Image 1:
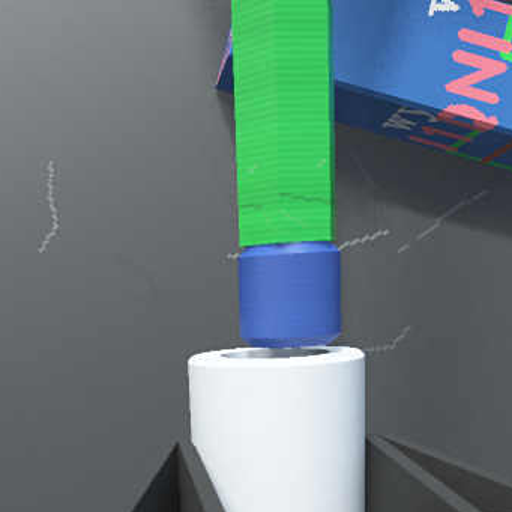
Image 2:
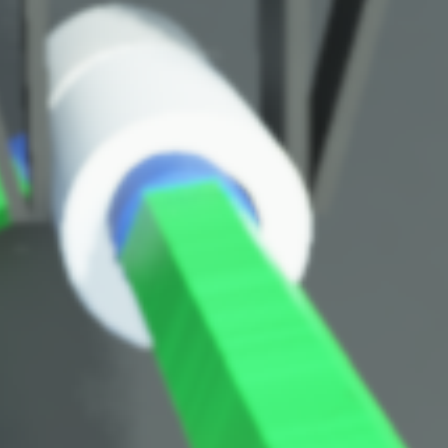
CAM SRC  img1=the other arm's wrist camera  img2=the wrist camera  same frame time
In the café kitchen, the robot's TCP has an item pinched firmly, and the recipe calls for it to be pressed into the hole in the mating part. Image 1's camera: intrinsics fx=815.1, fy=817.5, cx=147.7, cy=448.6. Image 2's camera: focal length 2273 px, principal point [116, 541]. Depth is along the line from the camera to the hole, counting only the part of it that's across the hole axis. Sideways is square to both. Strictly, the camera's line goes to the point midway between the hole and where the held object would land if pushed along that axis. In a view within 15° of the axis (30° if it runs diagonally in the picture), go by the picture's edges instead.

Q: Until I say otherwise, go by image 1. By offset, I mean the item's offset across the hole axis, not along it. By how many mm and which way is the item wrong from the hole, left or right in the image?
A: 1.5 mm right
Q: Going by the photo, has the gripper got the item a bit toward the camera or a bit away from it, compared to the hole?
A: A bit toward the camera, 1.6 mm.
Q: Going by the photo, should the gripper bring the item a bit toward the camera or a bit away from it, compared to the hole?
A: A bit away from the camera, 1.6 mm.
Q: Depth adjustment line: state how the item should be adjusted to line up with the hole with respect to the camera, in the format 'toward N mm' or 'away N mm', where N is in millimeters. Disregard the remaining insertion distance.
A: away 1.6 mm
